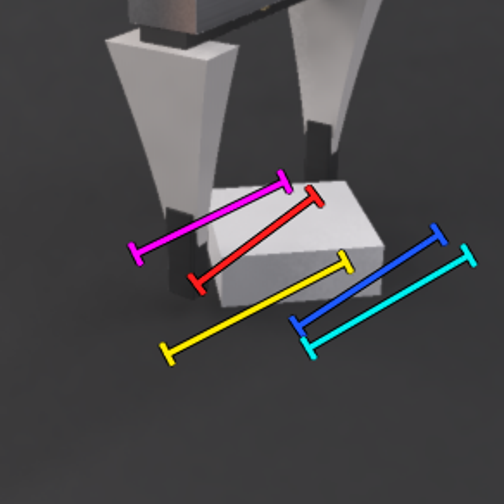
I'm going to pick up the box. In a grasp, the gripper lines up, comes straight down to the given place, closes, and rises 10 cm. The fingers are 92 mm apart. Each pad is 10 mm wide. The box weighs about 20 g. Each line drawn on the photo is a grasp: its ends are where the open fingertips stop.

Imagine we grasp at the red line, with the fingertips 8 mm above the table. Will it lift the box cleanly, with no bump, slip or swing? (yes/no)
no
